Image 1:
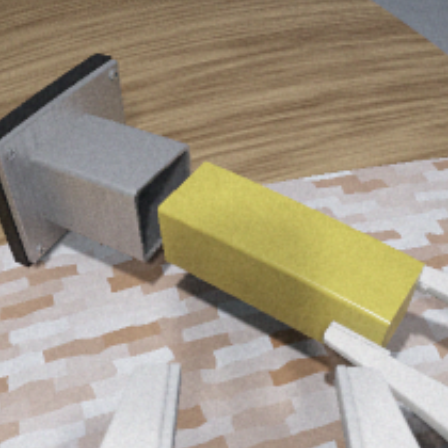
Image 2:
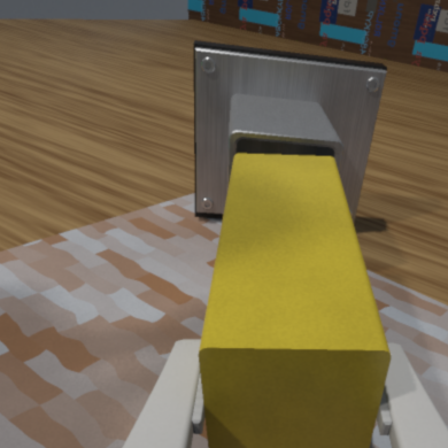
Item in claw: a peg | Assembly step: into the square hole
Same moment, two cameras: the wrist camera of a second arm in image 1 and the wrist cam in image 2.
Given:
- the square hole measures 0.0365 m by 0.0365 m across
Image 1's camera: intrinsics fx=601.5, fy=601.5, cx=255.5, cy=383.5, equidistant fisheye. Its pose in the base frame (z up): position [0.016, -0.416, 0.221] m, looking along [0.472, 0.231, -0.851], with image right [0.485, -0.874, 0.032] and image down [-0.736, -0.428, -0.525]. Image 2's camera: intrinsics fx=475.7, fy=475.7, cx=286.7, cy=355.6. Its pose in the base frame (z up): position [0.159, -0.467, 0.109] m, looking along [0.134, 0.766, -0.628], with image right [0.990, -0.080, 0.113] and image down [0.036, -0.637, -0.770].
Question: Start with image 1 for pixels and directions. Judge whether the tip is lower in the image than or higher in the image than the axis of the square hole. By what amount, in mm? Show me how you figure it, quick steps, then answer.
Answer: Tip at (185, 211), square hole at (166, 203)
Gap along the axis ≈ 10.7 mm
Pushed straight in, it lands at (166, 204)
Its miss has a component of 0.5 px down in the image
Scale that way ≈ 2.21 px/mm
Offset = 0.5 / 2.21 = 0.2 mm
Answer: Lower, 0.2 mm
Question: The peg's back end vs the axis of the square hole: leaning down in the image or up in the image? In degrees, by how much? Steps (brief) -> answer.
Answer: Tip at (185, 211)
50 mm back along its center line: (283, 258)
If it were straight, that would be at (286, 252)
The difference has a component of 7.2 px down in the image
At about 2.39 px/mm, that's 7.2 / 2.39 = 3.0 mm
Its back end leans asin(3.0 / 50) = 3° that way, so its tip points up in the image
Answer: Down, 3°
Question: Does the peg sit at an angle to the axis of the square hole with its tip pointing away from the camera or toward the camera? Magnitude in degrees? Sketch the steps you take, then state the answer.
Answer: If it were straight, the peg would be seen about 64° from end-on
It's seen about 63° from end-on
Its back end leans 64 - 63 = 1° toward the camera, so its tip points away from the camera
Answer: Away, 1°
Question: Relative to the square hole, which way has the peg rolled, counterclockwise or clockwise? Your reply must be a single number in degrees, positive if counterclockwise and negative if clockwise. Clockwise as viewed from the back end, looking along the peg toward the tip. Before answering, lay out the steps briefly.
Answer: Across its tip, its midline runs from (161, 237) to (208, 188)
Matched to the square hole, that would run from (161, 234) to (208, 190)
So it's rolled about 4° counterclockwise
Answer: 4
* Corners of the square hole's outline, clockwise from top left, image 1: (138, 196), (186, 150), (190, 210), (147, 256)
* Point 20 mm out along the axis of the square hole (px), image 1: (204, 218)
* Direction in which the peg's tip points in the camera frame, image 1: [-0.84, -0.48, 0.23]
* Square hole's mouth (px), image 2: (281, 193)
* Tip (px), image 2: (283, 204)
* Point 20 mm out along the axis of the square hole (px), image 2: (286, 214)
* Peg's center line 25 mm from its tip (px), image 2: (284, 235)
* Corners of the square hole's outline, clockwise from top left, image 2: (236, 139), (336, 148), (320, 240), (232, 234)
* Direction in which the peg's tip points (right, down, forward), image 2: [-0.02, -0.66, 0.75]
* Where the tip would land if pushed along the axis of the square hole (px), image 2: (281, 193)
